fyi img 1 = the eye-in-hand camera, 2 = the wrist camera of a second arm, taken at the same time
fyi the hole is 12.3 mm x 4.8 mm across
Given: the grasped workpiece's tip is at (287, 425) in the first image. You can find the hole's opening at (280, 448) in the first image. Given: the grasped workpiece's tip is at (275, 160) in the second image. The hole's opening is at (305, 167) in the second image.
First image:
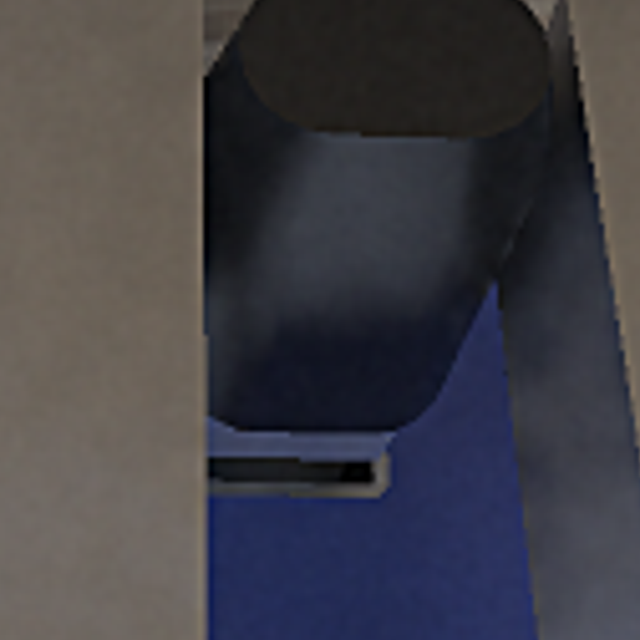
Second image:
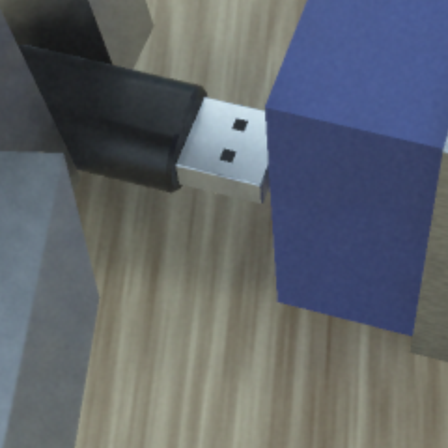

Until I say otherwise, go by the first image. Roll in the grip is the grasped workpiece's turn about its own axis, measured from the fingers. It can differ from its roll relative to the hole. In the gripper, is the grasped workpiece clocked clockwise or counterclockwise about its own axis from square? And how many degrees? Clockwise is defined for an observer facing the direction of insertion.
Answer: 0.0°

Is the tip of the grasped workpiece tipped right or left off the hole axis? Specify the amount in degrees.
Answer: Right, 0.2°

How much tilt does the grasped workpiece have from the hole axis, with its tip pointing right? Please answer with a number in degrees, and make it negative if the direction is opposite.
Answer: 0.2

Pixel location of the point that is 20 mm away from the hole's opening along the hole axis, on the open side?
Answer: (316, 326)

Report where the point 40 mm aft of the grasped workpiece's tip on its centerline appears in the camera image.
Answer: (379, 105)

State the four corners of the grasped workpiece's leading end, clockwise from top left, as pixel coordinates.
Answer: (193, 389), (379, 395), (382, 461), (192, 456)

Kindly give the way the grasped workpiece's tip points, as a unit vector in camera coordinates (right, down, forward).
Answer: [-0.03, 0.47, 0.88]

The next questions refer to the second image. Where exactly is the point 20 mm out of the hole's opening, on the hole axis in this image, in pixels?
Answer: (163, 133)

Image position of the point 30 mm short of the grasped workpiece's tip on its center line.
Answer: (66, 110)

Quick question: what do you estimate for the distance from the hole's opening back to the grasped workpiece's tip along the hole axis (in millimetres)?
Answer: 4 mm

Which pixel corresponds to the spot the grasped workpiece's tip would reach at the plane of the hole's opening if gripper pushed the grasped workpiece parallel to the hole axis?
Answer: (305, 167)

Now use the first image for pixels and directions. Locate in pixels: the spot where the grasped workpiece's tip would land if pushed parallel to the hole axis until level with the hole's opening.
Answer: (280, 447)

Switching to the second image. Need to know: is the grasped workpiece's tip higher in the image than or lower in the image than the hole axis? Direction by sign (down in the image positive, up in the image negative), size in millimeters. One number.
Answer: 0
